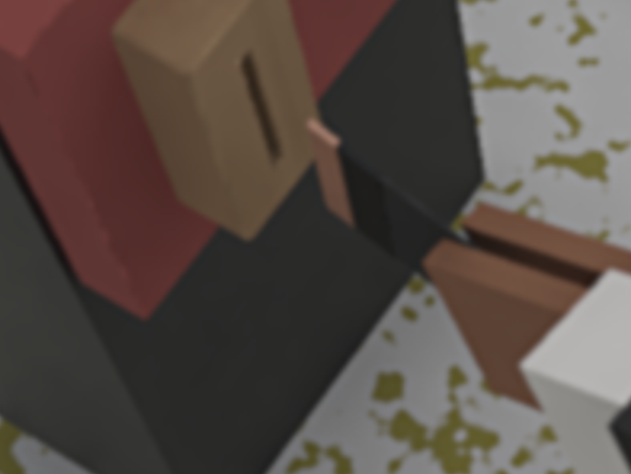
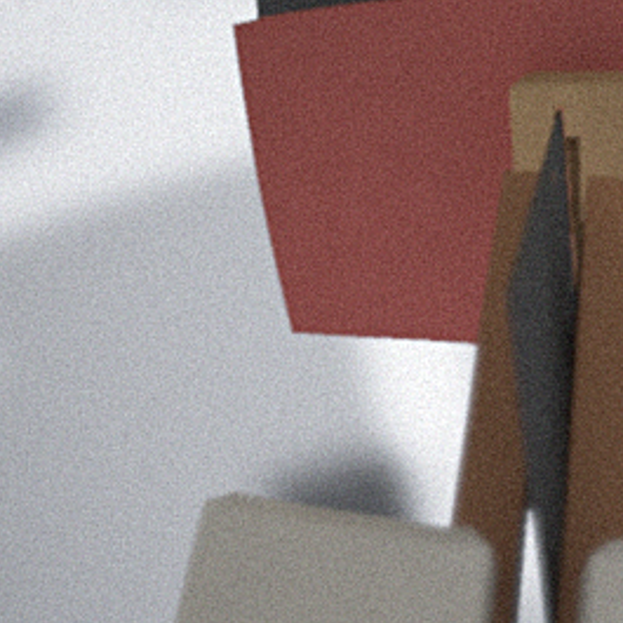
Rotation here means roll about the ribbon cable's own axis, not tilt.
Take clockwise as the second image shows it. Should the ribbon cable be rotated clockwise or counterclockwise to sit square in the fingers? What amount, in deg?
7.9 deg clockwise

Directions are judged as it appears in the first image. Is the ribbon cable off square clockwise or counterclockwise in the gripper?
Counterclockwise

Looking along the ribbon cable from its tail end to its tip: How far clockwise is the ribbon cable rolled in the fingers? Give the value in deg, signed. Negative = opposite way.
-7.9

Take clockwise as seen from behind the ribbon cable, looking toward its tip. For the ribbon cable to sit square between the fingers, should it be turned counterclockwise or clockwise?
Clockwise
